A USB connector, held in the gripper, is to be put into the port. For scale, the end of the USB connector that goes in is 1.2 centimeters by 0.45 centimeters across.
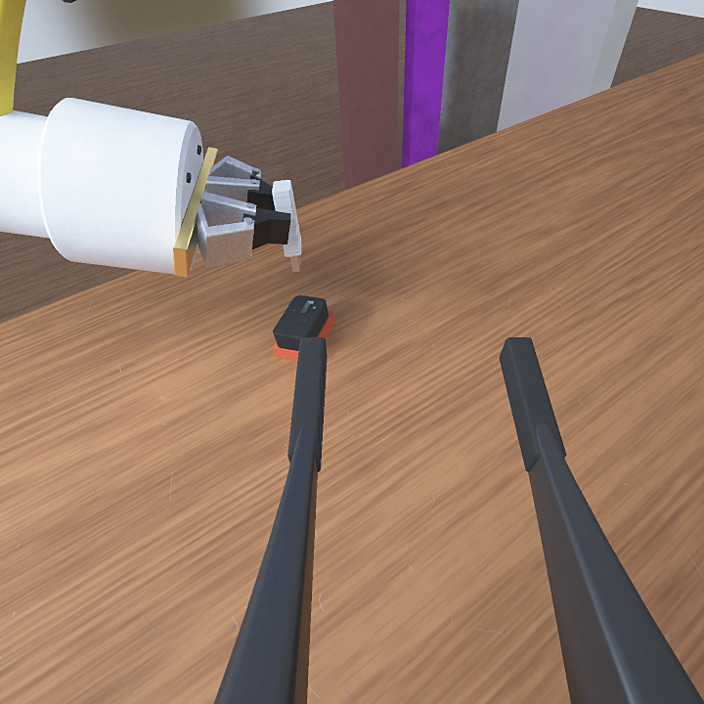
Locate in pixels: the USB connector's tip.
[296, 267]
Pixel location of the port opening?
[307, 307]
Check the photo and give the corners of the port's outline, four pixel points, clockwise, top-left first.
[307, 300], [314, 301], [306, 313], [300, 312]
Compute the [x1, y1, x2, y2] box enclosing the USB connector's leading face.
[292, 262, 300, 272]
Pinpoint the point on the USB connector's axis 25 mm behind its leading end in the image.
[289, 229]
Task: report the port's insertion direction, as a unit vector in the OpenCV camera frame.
[0.11, 0.69, 0.71]
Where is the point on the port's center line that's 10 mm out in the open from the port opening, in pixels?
[304, 295]
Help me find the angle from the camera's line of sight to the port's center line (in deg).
51
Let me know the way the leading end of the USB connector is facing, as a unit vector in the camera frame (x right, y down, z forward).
[0.08, 0.76, 0.64]
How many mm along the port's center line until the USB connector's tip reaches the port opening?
33 mm
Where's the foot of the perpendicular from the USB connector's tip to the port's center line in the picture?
[297, 267]
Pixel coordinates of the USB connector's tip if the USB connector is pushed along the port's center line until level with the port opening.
[306, 307]
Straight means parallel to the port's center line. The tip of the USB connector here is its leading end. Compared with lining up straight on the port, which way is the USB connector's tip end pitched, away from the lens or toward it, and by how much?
Toward the lens, 5°
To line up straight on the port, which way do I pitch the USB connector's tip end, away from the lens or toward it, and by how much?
Away from the lens, 5°
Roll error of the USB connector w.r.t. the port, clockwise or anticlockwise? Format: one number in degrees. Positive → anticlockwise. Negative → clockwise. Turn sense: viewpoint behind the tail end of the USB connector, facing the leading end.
24
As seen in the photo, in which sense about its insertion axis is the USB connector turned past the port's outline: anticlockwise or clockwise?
anticlockwise
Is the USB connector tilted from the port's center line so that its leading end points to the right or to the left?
Left
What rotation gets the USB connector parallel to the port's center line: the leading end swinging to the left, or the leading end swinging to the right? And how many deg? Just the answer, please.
3 deg right
